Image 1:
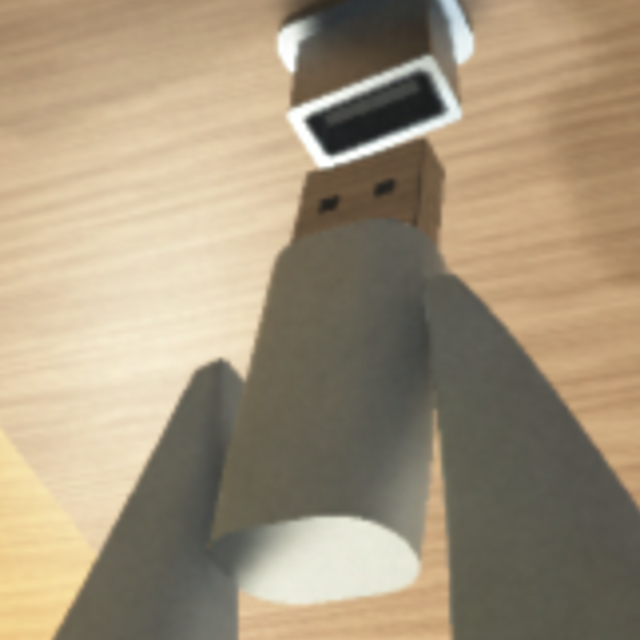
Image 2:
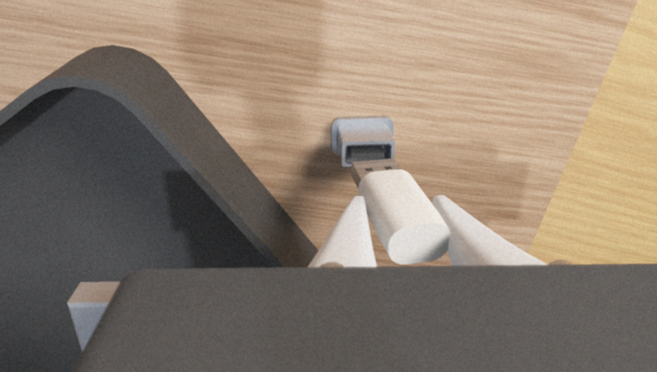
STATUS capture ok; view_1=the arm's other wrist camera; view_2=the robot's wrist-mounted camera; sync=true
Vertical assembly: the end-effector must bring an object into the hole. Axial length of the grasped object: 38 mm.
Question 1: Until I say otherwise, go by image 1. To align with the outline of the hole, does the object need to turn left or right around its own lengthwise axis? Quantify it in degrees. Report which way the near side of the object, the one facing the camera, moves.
0°

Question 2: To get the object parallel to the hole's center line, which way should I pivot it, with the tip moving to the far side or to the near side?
far side

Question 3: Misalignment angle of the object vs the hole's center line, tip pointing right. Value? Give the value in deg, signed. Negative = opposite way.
6

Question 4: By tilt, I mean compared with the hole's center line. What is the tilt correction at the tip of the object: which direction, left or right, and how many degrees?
Left, 6°

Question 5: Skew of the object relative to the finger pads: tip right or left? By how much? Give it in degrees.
right, 10°

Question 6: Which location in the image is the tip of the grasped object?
(375, 171)

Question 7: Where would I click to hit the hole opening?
(375, 115)

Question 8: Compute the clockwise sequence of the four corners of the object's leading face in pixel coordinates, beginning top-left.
(305, 171), (426, 134), (446, 171), (327, 205)

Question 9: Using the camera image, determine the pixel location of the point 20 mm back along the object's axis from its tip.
(348, 341)

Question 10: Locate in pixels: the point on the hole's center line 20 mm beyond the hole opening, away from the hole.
(374, 254)

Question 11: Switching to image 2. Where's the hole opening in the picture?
(368, 153)

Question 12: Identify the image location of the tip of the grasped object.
(372, 167)

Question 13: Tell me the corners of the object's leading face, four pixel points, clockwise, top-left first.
(351, 161), (394, 158), (393, 172), (351, 176)

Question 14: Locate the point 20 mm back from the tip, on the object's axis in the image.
(394, 202)

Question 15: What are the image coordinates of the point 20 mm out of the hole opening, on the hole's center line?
(379, 185)

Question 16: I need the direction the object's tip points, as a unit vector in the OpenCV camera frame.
[-0.18, -0.45, 0.87]

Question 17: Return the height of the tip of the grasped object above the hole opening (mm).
9.0 mm

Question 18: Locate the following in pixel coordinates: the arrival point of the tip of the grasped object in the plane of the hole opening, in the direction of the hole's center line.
(368, 154)

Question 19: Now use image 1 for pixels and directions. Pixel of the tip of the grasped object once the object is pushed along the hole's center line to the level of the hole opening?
(375, 114)

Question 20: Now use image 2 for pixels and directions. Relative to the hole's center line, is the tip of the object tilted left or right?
left
